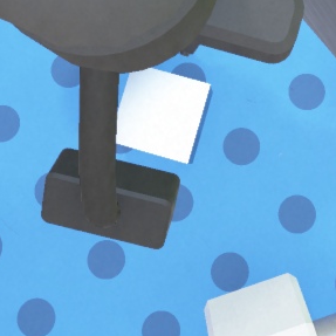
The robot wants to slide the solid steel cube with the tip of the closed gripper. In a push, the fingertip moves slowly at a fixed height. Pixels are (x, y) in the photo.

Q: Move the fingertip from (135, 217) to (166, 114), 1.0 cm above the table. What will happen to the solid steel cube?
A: It slides along with almost no turn.
